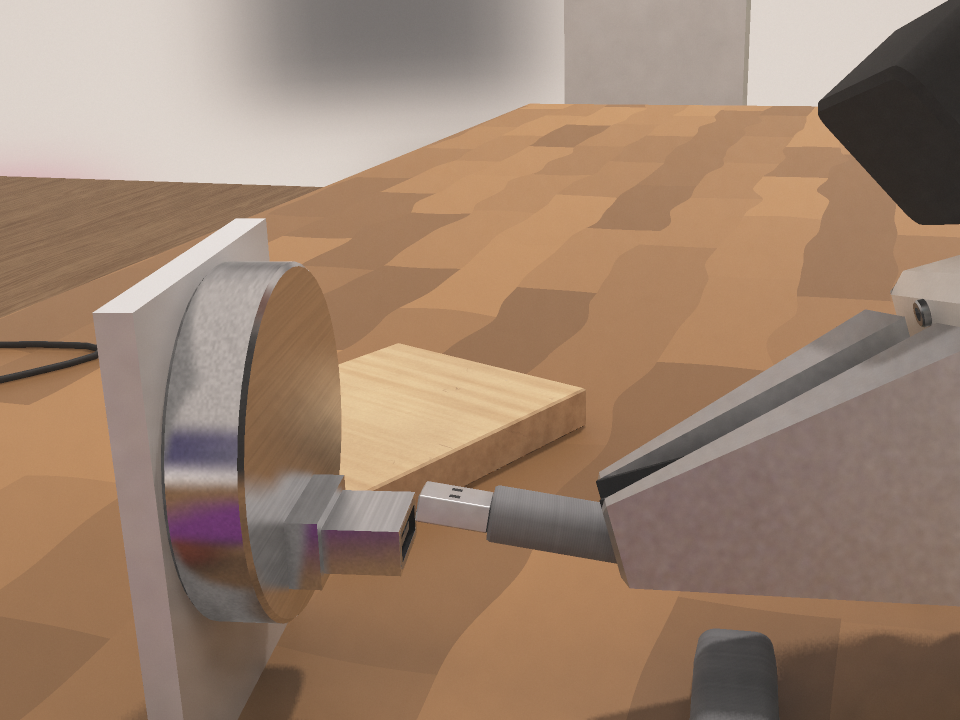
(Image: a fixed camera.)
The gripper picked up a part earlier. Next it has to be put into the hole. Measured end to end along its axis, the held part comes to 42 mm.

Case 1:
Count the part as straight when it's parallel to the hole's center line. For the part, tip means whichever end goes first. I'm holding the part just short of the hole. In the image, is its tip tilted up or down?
Up
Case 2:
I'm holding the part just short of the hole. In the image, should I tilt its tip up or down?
Down
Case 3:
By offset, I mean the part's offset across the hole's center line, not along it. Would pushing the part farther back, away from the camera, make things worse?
No
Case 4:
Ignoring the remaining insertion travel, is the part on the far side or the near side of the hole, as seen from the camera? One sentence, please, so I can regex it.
It is on the near side.
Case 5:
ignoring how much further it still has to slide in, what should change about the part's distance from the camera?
make it farther
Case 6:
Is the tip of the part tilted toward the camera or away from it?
toward
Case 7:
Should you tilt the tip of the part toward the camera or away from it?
away
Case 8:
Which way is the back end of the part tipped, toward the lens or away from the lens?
Away from the lens
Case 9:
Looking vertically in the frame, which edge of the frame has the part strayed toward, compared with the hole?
The top edge
